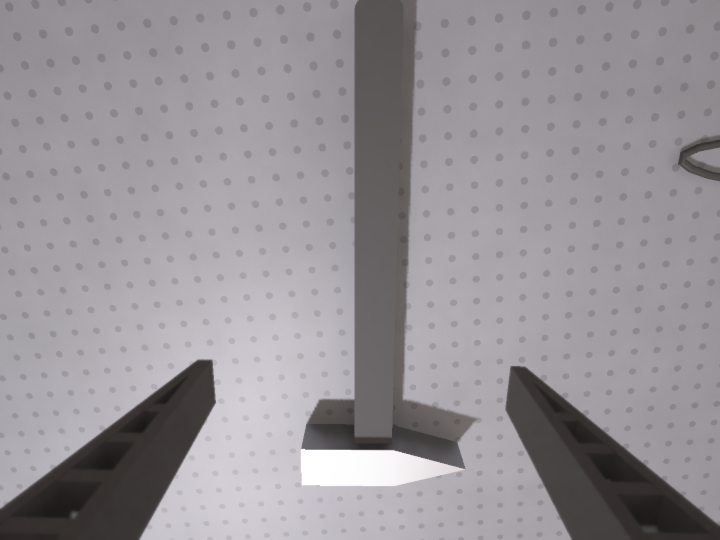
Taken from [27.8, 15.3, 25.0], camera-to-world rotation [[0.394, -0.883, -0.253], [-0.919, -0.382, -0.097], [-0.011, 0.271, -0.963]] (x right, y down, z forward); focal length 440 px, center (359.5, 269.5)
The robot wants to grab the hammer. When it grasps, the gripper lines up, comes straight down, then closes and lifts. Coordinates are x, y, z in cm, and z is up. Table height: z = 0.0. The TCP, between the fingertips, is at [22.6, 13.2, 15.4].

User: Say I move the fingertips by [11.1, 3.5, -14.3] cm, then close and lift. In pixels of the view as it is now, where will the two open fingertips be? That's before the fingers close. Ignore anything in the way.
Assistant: [313, 17] and [462, 20]

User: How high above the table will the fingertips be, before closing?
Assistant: 1.1 cm

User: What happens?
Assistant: It swings in the fingers, since they grip too far from its center of mass.

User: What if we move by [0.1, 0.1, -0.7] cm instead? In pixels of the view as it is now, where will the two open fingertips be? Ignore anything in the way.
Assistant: [219, 363] and [494, 369]

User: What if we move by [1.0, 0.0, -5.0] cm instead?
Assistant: [269, 285] and [476, 290]

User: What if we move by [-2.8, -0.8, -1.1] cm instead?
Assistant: [221, 452] and [472, 457]

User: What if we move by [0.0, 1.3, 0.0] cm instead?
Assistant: [164, 362] and [461, 369]

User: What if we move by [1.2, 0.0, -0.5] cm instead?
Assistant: [235, 331] and [525, 337]

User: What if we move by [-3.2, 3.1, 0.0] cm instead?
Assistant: [61, 439] and [341, 446]
